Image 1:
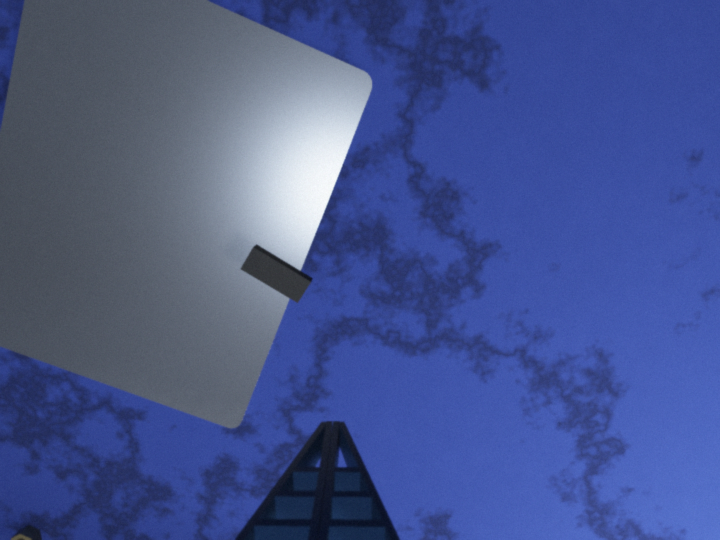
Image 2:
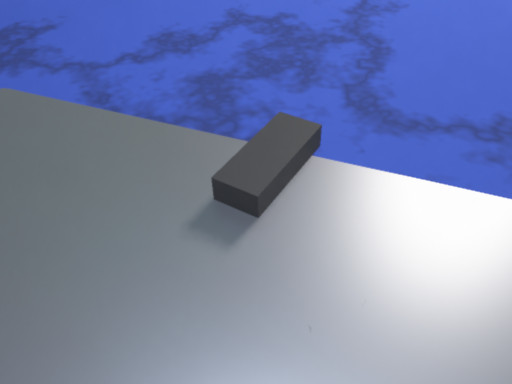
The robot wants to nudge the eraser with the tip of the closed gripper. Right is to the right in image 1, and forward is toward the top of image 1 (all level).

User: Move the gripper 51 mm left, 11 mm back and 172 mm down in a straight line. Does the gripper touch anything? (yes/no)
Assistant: no
